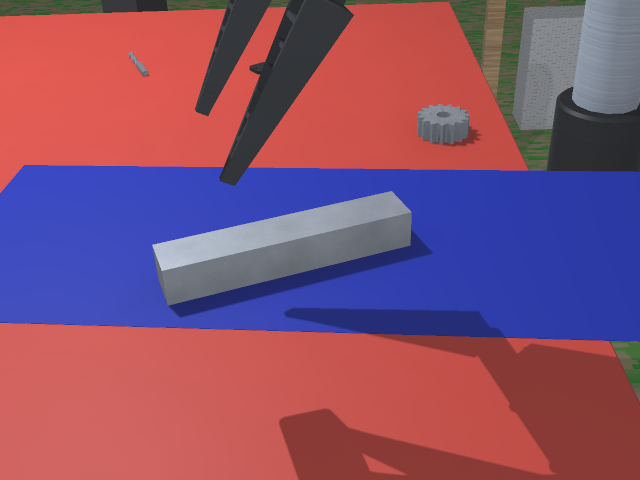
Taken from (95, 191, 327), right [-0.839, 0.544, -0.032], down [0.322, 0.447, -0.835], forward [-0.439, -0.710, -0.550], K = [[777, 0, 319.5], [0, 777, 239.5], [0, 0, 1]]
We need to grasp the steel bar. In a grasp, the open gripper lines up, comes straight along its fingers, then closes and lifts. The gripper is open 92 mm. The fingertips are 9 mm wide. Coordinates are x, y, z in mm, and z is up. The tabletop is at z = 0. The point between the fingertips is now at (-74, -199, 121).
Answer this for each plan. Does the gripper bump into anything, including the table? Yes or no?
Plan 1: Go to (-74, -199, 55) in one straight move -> No
